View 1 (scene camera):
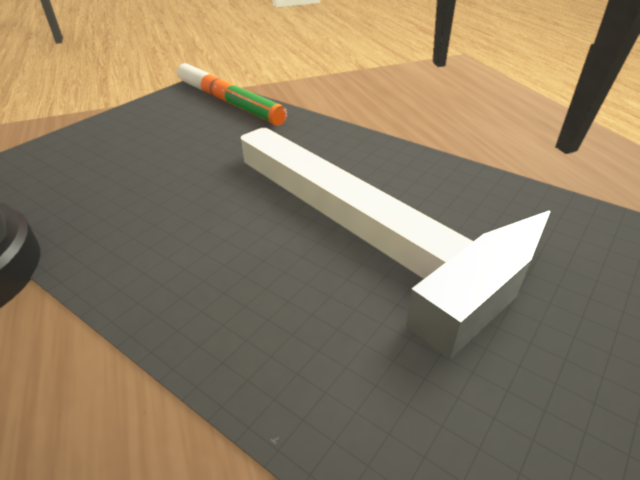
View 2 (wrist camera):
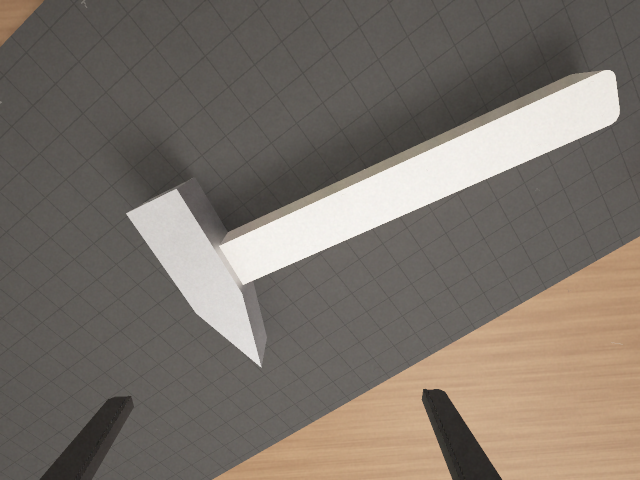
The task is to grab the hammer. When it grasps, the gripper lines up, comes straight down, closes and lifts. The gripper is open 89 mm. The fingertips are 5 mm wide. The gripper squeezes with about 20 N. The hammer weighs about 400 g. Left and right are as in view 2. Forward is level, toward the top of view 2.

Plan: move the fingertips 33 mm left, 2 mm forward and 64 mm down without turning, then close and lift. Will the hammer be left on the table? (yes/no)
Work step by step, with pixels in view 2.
Open fingertips: (125, 291) and (314, 288)
Their height above the table: 19 mm
Way in: clear.
The fingers overlap it by 5 mm from their tips.
Width at the pads: 27 mm
Once gripped, the pads press on it about 15° from head-on.
Weight: about 400 g
Center of mass: (228, 256), 15 mm horizontally from the middle of where it's gripped
The pads can hold that.
Answer: no
